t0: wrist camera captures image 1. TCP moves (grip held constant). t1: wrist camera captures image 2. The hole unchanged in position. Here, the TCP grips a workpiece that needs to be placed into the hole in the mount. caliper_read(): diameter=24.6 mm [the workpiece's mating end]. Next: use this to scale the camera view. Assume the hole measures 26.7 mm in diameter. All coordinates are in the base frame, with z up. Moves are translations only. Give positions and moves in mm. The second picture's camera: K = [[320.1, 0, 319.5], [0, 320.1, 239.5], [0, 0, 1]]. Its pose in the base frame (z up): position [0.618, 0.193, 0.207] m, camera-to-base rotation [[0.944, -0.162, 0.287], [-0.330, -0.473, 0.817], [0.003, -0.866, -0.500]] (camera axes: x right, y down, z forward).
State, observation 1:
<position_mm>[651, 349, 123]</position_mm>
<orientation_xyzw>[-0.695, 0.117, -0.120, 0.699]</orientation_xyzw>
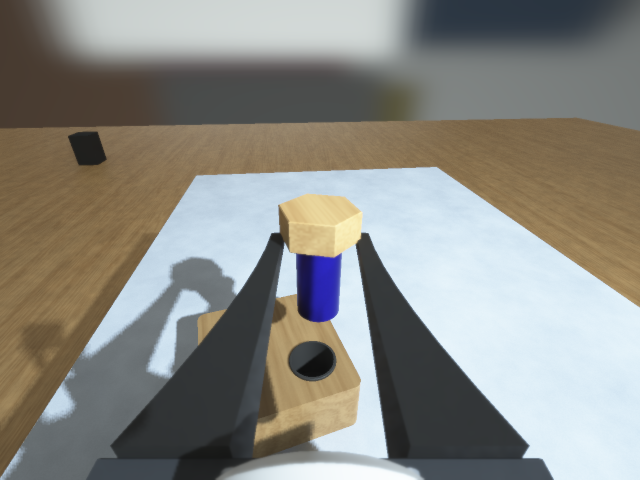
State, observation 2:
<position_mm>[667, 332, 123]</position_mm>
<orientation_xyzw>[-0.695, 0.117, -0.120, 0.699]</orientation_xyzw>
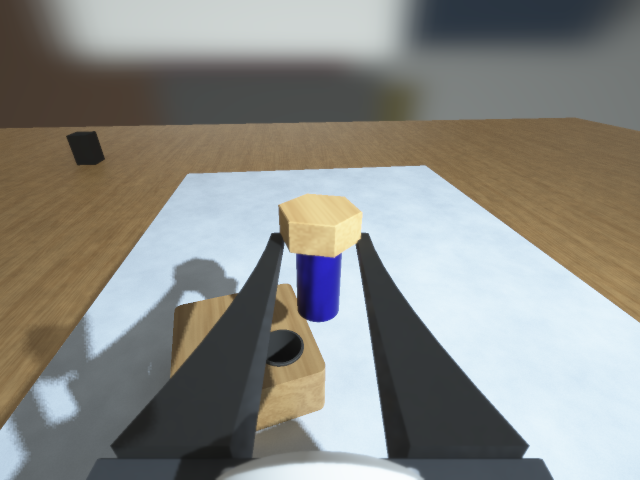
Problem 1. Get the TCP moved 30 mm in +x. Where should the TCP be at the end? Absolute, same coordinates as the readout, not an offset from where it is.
[697, 332, 123]
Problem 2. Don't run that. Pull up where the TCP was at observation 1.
[651, 349, 123]
